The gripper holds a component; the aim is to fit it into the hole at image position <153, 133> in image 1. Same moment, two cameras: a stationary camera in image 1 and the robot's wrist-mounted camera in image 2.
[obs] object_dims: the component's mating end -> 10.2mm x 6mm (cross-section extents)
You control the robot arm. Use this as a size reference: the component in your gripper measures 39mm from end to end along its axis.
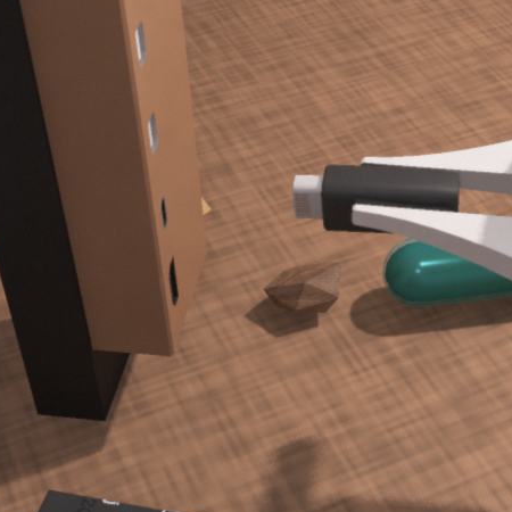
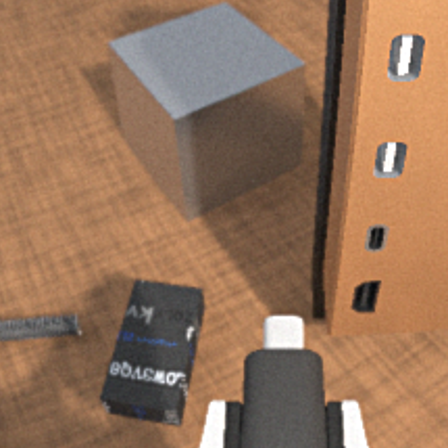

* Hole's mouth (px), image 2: (390, 160)
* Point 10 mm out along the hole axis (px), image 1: (190, 136)
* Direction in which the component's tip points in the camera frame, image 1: [-0.99, -0.05, 0.13]

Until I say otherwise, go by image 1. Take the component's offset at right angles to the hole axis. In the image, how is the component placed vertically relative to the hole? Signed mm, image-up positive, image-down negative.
-13 mm

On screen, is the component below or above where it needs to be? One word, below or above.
below
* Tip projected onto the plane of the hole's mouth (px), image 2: (283, 160)
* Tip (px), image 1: (295, 196)
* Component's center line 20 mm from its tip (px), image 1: (377, 199)
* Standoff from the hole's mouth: 41 mm

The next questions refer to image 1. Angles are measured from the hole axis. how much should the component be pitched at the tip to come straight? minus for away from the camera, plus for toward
+2°

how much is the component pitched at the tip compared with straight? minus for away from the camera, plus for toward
-2°
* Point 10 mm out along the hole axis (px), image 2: (396, 195)
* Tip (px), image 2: (283, 332)
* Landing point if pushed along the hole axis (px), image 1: (130, 184)

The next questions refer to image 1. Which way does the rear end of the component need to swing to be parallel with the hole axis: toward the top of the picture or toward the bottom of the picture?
Down

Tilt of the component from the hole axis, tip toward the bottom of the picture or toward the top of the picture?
Down
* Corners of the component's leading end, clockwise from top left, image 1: (295, 172), (298, 205), (295, 220), (291, 187)

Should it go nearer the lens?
No

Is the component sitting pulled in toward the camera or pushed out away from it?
Pulled in toward the camera, 18 mm.
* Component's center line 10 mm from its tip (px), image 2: (283, 384)
